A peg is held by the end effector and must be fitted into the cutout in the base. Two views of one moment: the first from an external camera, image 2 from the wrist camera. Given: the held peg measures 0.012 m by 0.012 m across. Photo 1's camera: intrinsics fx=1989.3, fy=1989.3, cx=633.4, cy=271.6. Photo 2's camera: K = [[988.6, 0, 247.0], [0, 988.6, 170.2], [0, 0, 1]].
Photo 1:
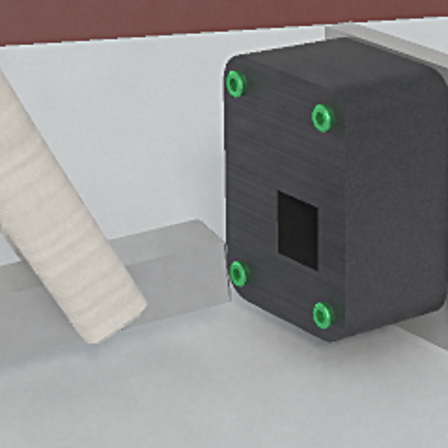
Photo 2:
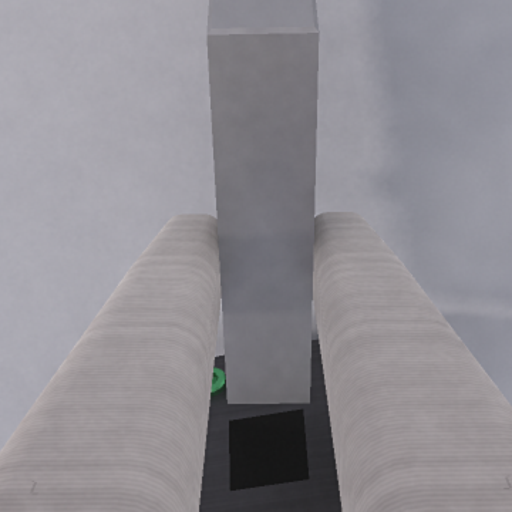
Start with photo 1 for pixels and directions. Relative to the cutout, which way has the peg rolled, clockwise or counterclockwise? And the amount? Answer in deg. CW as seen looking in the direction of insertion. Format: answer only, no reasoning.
clockwise, 1°
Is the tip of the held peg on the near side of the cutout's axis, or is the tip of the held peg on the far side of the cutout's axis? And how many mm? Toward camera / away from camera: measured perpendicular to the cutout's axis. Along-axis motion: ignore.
far side, 4.7 mm
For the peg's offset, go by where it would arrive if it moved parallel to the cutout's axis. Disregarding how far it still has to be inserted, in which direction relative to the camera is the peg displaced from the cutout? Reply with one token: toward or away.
away
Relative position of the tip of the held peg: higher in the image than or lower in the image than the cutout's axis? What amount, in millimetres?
lower, 1.5 mm
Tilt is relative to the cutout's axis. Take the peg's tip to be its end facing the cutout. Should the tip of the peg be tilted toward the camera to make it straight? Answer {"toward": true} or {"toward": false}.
{"toward": false}
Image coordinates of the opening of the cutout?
[297, 230]
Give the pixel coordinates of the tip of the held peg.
[216, 259]
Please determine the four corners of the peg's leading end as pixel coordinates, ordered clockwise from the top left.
[201, 221], [225, 242], [231, 297], [207, 275]
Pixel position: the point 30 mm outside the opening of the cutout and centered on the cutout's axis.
[156, 265]
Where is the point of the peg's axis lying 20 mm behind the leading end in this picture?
[109, 286]
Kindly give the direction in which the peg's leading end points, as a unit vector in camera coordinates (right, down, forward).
[0.84, -0.24, 0.49]
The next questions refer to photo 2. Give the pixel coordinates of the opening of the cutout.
[267, 449]
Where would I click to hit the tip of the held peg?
[268, 373]
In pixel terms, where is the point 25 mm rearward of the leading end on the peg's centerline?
[266, 251]
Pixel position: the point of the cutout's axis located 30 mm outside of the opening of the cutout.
[220, 338]
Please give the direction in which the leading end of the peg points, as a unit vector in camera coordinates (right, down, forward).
[0.02, 0.78, 0.62]
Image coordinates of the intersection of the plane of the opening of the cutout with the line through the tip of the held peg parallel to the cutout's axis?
[288, 427]
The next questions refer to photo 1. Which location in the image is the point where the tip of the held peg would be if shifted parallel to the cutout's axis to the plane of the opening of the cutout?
[285, 241]
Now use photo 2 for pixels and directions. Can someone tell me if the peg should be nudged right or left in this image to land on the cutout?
It should be nudged left.
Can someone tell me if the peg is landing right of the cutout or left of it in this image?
It's landing right of it.
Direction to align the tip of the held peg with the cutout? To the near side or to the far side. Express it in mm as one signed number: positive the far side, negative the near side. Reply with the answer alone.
-2.1
